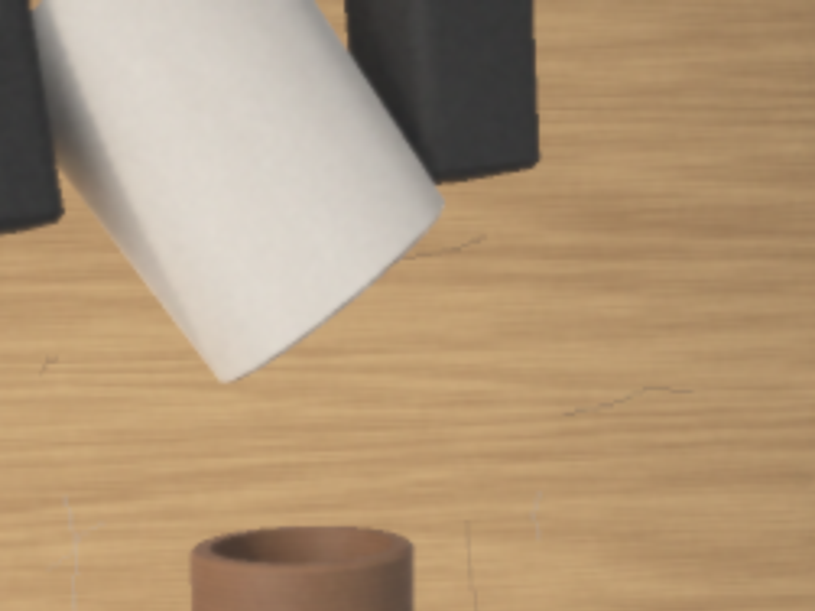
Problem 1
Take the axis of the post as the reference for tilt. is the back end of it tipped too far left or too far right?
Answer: left
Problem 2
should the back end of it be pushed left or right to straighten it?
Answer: right
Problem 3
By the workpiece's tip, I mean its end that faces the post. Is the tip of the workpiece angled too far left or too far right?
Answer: Too far right
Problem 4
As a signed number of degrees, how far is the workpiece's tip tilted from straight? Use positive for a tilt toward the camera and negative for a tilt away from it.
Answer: -7°
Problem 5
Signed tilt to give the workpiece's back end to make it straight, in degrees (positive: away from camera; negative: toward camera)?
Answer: +7°
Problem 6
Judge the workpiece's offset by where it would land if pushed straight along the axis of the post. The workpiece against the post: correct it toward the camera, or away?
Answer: toward the camera
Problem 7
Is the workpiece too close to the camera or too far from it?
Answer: Too far
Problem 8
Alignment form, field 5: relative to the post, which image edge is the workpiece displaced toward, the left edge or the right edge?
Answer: Right edge
